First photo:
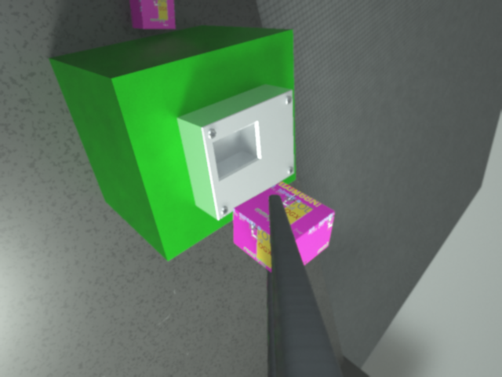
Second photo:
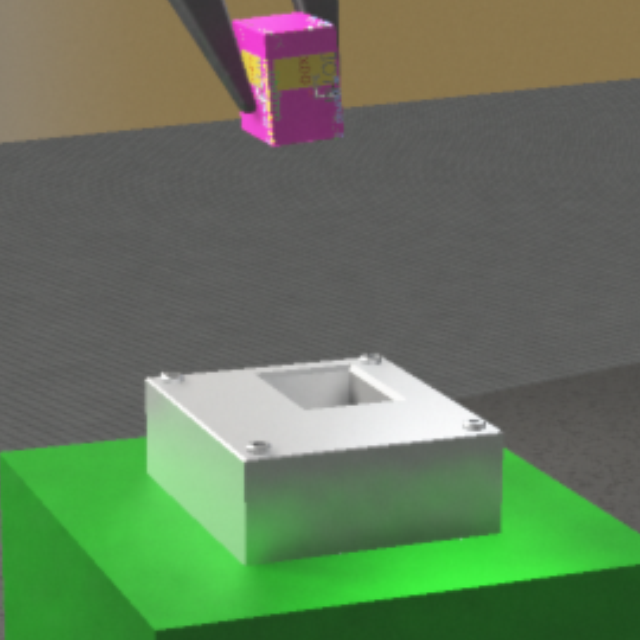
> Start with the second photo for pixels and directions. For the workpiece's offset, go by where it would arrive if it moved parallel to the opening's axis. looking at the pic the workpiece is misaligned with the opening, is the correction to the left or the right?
to the right

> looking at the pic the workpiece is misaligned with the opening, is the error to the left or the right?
to the left

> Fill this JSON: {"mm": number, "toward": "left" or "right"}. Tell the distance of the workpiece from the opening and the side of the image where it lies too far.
{"mm": 9.8, "toward": "left"}

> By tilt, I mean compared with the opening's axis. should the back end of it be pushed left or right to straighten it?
right

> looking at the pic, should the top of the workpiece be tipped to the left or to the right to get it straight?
right

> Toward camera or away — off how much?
39.3 mm away from the camera.
